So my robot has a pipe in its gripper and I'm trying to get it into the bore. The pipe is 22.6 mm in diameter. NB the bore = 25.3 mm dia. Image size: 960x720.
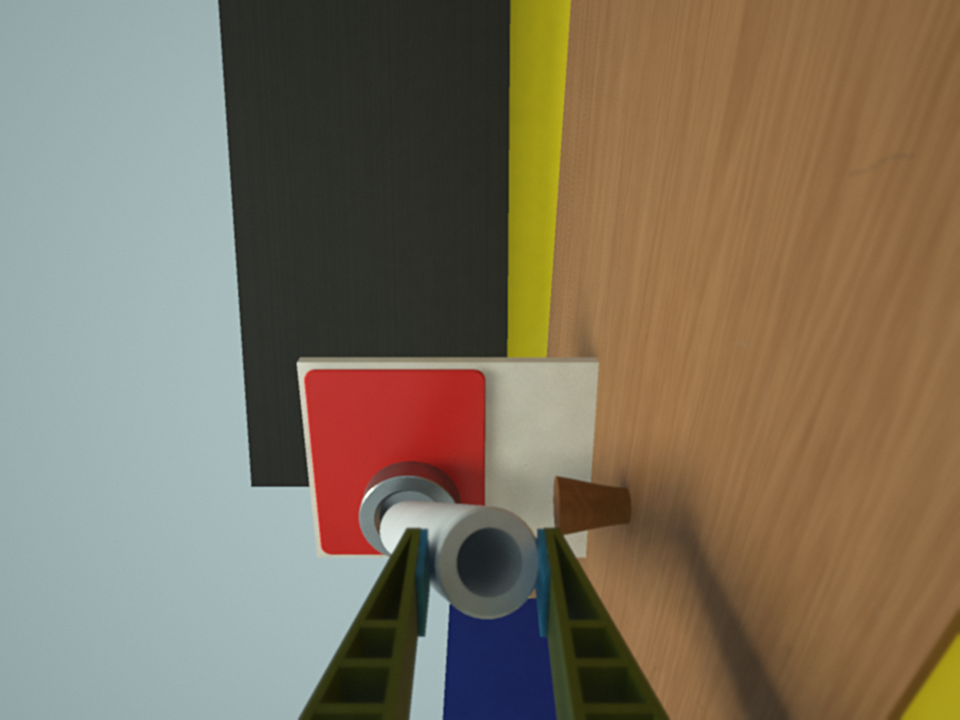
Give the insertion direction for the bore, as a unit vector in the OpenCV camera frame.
[0.00, -0.37, 0.93]
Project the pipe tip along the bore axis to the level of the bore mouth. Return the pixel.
[412, 511]
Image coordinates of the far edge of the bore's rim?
[405, 545]
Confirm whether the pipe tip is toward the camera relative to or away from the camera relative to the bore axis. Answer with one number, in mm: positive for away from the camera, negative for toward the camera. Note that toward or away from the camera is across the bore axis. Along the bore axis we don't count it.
-4.6
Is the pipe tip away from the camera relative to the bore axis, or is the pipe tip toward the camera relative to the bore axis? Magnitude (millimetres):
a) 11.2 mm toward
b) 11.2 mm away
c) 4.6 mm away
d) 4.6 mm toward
d
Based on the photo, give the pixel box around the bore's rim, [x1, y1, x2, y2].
[378, 494, 440, 545]
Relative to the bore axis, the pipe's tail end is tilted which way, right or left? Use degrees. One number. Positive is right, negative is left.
7
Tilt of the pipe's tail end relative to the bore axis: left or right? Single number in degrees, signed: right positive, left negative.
7
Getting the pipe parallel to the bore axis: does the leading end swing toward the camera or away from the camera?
Toward
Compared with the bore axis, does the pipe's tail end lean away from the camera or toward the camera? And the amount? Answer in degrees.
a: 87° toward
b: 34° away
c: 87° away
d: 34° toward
d
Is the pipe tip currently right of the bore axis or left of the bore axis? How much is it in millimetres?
Right, 0.4 mm
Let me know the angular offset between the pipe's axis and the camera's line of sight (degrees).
8°
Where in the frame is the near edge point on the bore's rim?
[413, 494]
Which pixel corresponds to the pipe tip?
[409, 529]
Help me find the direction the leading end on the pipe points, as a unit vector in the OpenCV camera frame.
[-0.22, 0.18, 0.96]
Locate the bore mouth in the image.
[409, 520]
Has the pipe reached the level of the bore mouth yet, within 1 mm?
No
